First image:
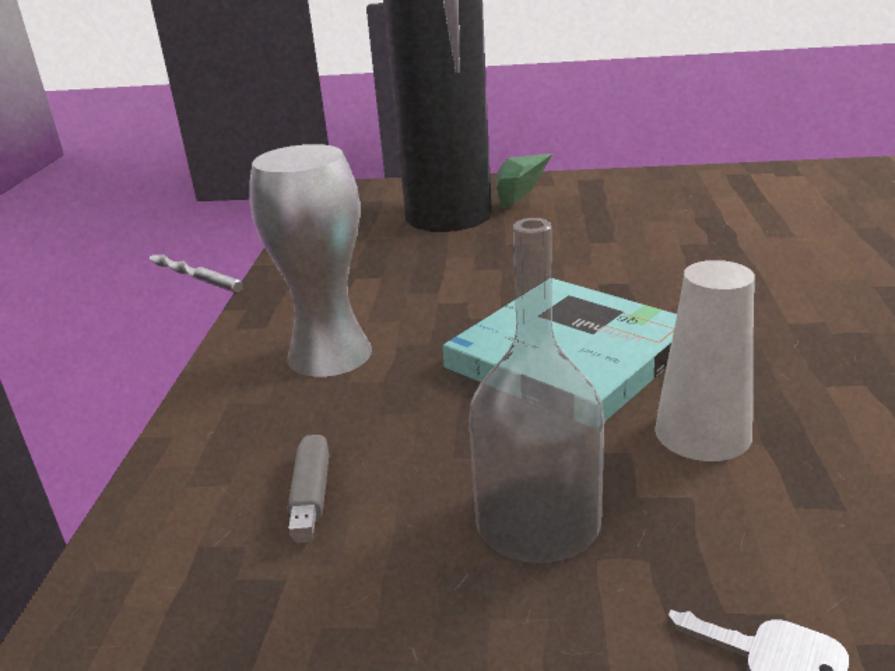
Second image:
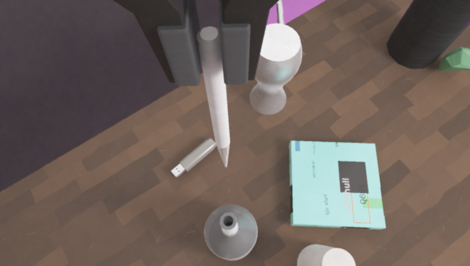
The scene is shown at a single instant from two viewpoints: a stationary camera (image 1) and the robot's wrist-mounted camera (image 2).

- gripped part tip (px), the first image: (457, 72)
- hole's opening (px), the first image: (532, 224)
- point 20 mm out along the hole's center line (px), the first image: (530, 158)
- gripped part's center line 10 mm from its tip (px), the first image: (454, 36)
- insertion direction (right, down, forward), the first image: [0.07, 0.87, 0.49]
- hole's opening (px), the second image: (228, 220)
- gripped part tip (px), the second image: (225, 166)
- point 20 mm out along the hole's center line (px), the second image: (227, 216)
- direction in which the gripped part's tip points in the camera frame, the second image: [0.02, 0.42, 0.91]
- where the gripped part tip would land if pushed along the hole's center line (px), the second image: (228, 183)
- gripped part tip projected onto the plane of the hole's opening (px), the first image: (466, 210)

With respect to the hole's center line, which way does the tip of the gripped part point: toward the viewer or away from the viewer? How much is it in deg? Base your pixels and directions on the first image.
1° toward

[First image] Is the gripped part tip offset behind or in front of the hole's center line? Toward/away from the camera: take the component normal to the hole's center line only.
behind

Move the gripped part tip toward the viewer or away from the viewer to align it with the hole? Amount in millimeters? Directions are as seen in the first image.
15 mm toward

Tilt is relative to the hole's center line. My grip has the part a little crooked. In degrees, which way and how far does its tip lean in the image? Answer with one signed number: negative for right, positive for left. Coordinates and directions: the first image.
-2°

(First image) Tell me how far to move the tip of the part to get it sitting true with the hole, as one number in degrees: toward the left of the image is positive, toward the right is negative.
2°
